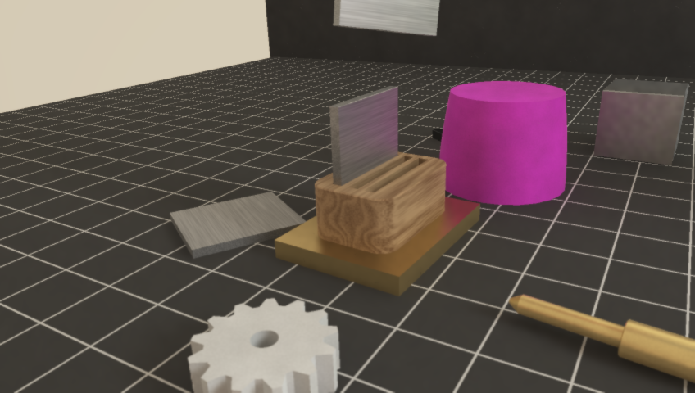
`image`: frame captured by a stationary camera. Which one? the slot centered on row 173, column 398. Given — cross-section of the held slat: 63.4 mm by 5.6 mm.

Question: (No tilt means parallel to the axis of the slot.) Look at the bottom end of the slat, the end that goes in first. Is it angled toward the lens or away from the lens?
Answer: toward
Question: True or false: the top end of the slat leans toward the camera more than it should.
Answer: False
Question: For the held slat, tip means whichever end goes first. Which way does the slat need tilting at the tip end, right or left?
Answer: Right
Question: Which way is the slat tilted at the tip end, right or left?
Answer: Left
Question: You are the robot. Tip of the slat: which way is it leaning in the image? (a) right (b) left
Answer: b
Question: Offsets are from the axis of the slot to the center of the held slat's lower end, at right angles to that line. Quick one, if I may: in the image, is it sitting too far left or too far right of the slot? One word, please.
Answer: left
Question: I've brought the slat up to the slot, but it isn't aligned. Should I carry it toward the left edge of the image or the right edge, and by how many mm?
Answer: The right edge, 5.7 mm
